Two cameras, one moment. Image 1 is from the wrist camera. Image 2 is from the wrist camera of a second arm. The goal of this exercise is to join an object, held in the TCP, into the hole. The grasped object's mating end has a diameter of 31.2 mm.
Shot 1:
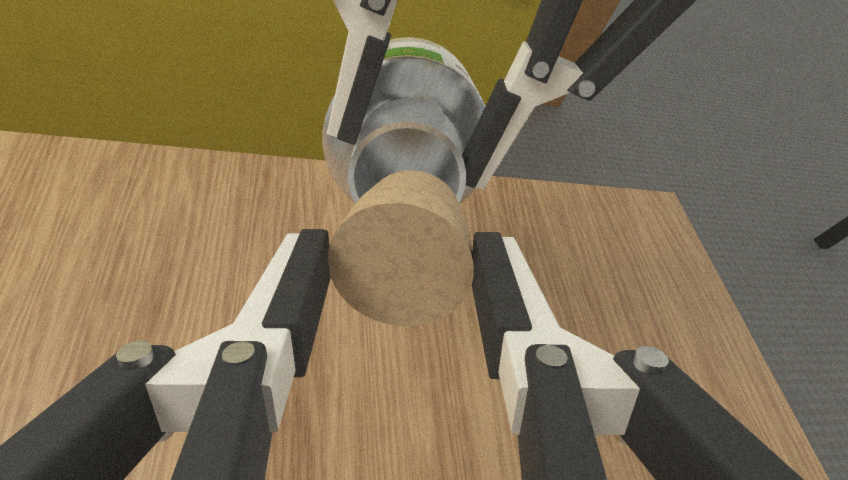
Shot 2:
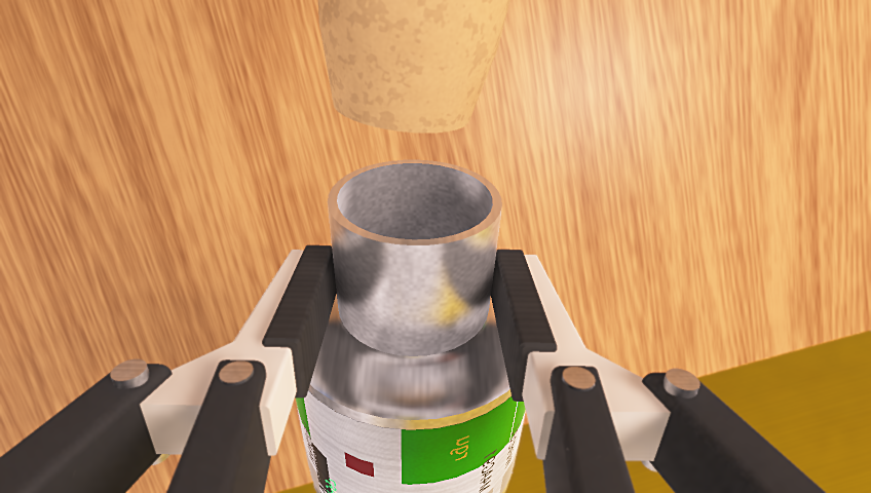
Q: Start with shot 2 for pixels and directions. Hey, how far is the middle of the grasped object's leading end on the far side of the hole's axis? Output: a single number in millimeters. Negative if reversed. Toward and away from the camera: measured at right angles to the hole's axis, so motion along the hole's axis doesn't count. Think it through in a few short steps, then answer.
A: Shot 2: leading end at (402, 109), hole at (415, 196)
Shot 1: leading end at (413, 214), hole at (406, 180)
Let g be the gap along the axis, d the offset away from shot 2's camera, and s the offset to the right in shot 2
s ≈ -2.6 mm
In shot 2 it looks 16.3 mm out along the axis: 0.88 g + 0.48 d + 0.01 s = 16.3
In shot 1 it looks 9.2 mm out along the axis: 0.38 g + 0.88 d - 0.28 s = 9.2
Solving: g = 17.4 mm, d = 2.1 mm
Answer: 2.1
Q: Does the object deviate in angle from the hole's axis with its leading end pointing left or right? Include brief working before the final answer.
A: Leading end at (402, 109)
10 mm back along its center line: (408, 54)
If it were straight, that would be at (402, 54)
The difference has a component of 5.7 px right
At about 5.61 px/mm, that's 5.7 / 5.61 = 1.0 mm
Its tail end leans asin(1.0 / 10) = 6° that way, so its leading end points left
Answer: left
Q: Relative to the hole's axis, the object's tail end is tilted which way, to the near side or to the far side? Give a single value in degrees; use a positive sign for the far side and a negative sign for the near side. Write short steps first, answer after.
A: Leading end at (402, 109)
10 mm back along its center line: (408, 54)
If it were straight, that would be at (402, 54)
The difference has a component of 0.8 px to the far side
At about 1.41 px/mm, that's 0.8 / 1.41 = 0.6 mm
Its tail end leans asin(0.6 / 10) = 3° that way, so its leading end points to the near side
Answer: 3
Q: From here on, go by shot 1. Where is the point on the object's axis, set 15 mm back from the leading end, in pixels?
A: (406, 242)
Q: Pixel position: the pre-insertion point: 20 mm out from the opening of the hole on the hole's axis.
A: (406, 208)
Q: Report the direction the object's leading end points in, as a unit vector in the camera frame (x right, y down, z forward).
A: [0.10, -0.50, 0.86]
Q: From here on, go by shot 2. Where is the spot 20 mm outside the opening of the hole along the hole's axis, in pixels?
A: (416, 100)
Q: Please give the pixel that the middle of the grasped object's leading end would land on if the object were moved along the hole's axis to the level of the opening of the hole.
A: (402, 191)
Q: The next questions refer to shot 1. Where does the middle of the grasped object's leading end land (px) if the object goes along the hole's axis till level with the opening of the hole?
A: (412, 188)
